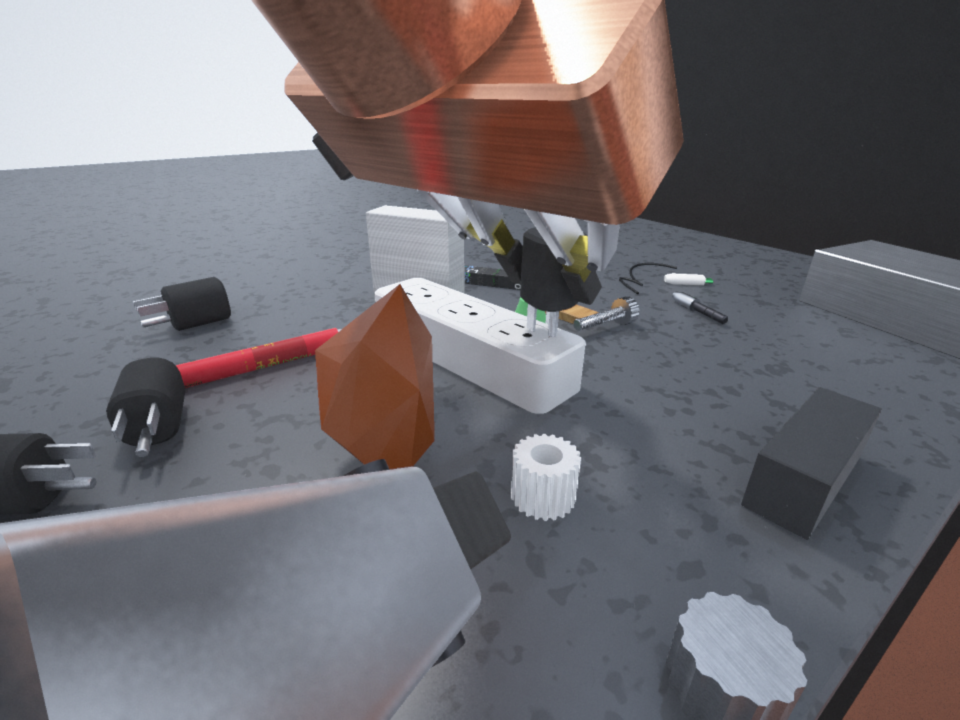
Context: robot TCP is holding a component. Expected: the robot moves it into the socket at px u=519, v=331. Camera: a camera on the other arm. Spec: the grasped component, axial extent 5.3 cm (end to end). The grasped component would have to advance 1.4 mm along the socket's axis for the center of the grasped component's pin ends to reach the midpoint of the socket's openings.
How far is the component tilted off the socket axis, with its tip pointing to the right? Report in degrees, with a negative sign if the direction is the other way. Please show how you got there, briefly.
Tip at (545, 331)
30 mm back along its center line: (550, 278)
If it were straight, that would be at (549, 278)
The difference has a component of 0.6 px to the right
At about 1.97 px/mm, that's 0.6 / 1.97 = 0.3 mm
Its tail end leans asin(0.3 / 30) = 1° that way, so its tip points to the left
Answer: -1
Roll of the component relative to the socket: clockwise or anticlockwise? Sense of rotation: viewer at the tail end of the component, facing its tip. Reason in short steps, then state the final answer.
Across its tip, its midline runs from (534, 333) to (556, 328)
Matched to the socket, that would run from (537, 335) to (553, 327)
So it's rolled about 17° clockwise
Answer: Clockwise
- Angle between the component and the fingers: 39°
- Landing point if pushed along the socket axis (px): (545, 333)
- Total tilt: 1°
